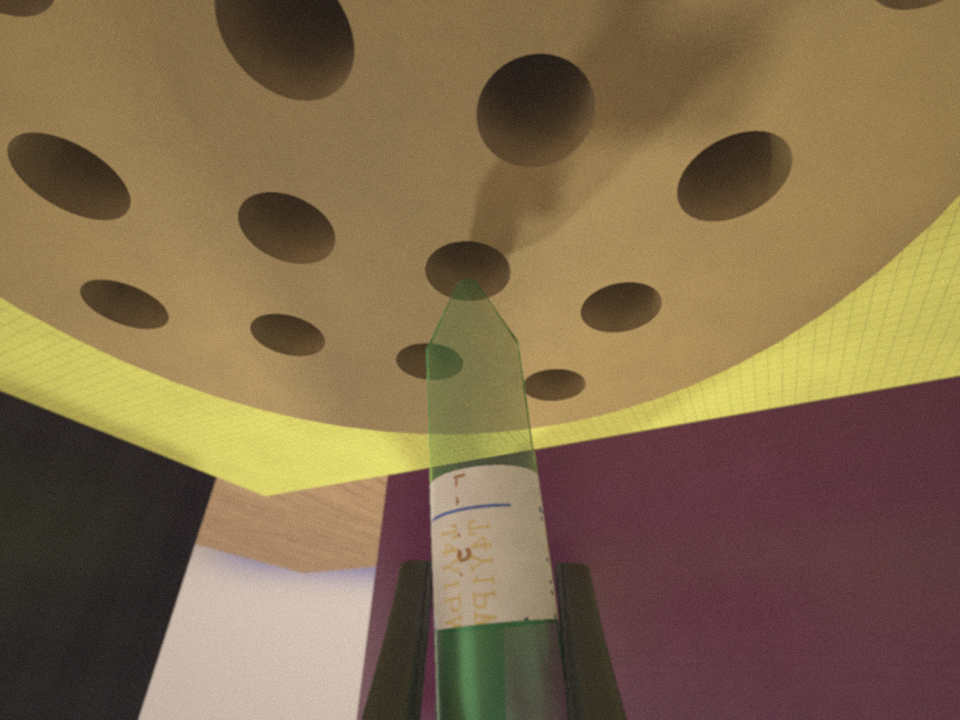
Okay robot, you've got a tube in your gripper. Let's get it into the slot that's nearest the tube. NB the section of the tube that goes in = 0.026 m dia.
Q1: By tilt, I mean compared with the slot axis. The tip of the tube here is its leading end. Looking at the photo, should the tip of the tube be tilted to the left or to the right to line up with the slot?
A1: To the right.
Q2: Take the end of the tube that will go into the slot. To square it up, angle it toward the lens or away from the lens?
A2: Away from the lens
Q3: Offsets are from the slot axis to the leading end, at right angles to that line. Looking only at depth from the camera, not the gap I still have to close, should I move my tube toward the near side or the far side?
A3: Toward the far side.
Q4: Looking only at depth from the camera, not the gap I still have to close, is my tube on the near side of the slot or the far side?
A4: It's on the near side.
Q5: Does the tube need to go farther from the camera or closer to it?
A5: Farther from the camera, by 0.9 mm.
